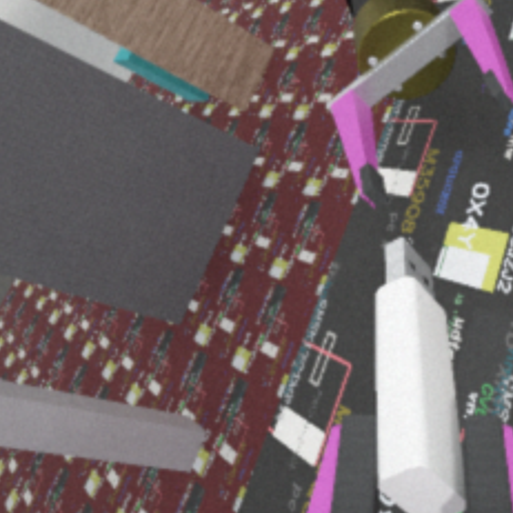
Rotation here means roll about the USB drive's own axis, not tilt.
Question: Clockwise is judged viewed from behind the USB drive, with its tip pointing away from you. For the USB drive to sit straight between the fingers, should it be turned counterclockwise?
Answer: No
